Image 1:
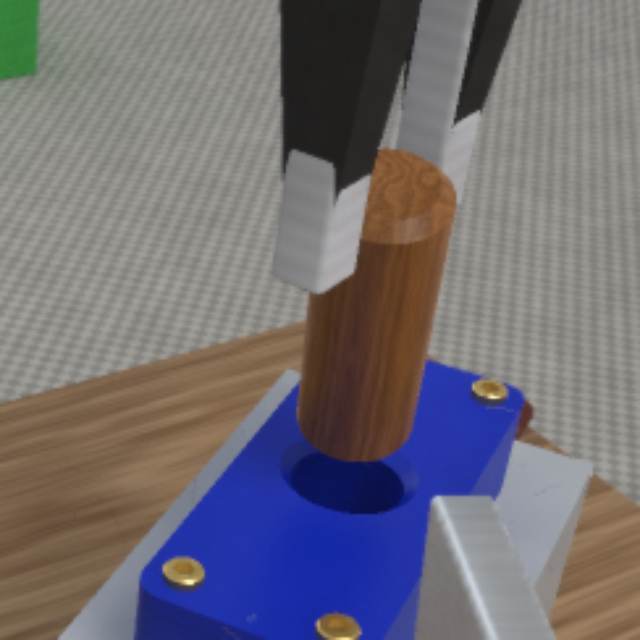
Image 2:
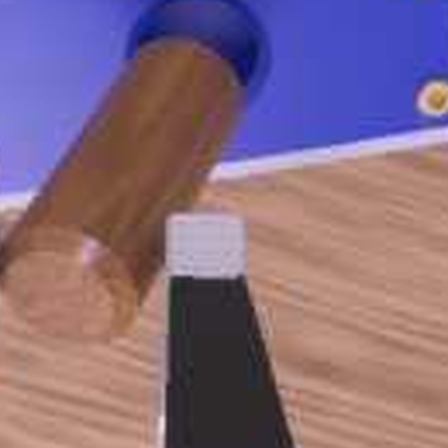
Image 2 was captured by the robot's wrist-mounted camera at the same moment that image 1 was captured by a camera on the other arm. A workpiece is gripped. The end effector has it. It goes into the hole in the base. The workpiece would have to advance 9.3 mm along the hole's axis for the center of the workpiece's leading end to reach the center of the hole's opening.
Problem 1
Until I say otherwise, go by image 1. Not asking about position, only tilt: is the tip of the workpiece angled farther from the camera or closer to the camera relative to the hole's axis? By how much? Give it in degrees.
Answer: 18 degrees farther
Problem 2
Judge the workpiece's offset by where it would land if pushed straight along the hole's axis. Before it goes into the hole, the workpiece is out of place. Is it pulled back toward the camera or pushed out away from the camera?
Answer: Pulled back
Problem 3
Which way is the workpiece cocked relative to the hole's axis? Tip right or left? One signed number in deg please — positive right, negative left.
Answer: 1
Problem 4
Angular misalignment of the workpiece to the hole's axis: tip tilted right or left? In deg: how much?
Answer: 1 degree right
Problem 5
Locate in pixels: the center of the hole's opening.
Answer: [349, 472]
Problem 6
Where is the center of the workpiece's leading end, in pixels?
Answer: [353, 425]
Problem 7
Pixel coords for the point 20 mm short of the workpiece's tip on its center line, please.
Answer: [367, 332]
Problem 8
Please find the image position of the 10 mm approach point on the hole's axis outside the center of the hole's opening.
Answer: [359, 416]
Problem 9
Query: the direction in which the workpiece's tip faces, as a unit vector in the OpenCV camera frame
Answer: [0.04, 0.60, 0.80]
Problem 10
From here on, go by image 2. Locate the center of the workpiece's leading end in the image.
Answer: [186, 85]
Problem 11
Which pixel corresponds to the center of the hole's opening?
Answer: [198, 58]
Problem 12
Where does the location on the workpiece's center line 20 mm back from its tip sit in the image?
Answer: [138, 166]
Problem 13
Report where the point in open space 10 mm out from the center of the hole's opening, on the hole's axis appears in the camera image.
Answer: [198, 88]
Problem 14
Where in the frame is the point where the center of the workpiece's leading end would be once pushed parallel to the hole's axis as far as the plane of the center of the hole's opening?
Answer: [187, 58]
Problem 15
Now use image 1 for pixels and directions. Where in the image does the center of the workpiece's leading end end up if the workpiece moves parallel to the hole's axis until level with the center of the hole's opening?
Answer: [343, 476]
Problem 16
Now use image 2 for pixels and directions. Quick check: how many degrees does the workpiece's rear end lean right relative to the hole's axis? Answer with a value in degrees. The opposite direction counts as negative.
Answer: -17
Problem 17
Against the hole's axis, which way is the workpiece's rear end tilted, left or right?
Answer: Left
